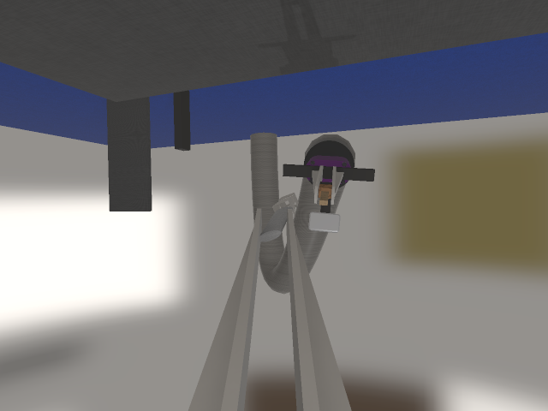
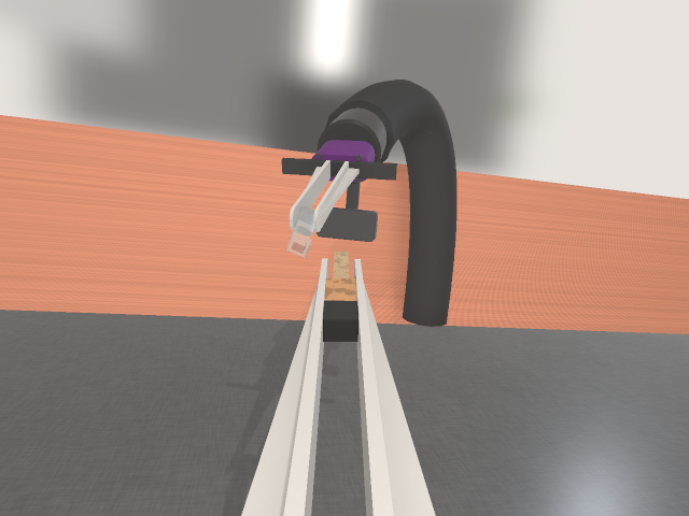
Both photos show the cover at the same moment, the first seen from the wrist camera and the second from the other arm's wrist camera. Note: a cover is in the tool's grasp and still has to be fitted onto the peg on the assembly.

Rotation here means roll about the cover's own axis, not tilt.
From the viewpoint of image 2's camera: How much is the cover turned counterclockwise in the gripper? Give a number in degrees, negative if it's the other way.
-24.2
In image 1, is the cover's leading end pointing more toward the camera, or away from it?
Away
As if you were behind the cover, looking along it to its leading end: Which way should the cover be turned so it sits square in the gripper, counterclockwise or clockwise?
Clockwise
